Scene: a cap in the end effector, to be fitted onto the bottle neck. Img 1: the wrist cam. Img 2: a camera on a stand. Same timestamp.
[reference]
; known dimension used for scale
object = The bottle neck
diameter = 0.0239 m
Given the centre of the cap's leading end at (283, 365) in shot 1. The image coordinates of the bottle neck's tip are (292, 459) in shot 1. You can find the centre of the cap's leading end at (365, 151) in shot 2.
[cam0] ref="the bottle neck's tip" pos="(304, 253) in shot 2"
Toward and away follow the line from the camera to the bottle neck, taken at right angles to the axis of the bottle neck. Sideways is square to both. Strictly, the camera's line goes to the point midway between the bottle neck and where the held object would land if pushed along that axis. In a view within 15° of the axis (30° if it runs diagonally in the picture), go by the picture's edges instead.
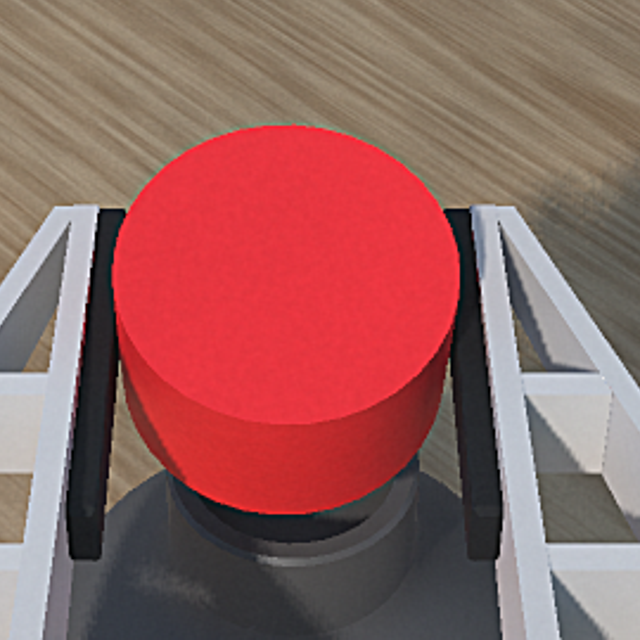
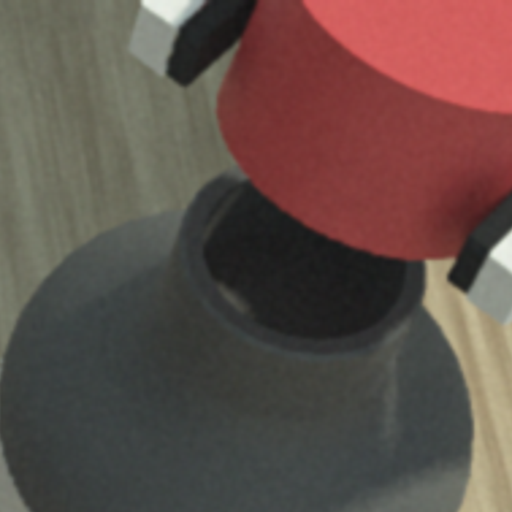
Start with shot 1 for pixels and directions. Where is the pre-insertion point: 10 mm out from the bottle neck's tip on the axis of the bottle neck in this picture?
(293, 385)

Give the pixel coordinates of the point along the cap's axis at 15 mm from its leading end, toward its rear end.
(286, 277)

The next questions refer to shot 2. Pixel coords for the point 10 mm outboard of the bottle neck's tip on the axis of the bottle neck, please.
(333, 187)

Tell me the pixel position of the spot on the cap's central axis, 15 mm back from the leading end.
(436, 17)

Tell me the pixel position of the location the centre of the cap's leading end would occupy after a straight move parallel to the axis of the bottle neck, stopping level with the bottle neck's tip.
(322, 249)

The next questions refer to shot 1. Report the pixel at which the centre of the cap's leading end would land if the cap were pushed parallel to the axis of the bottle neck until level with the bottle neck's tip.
(283, 473)

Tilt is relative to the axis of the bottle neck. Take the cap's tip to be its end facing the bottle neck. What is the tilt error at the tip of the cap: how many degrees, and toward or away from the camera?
15° away from the camera

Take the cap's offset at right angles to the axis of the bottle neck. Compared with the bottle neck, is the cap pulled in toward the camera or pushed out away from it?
Pulled in

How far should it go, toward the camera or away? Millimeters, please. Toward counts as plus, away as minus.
-2 mm

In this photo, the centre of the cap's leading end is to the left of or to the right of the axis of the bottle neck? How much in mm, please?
left, 1 mm

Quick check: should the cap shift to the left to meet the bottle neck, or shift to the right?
It should shift to the right.

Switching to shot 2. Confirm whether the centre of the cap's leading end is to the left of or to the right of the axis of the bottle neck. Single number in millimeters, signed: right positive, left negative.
1

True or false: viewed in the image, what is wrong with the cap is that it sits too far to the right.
True

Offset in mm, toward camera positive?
-1 mm
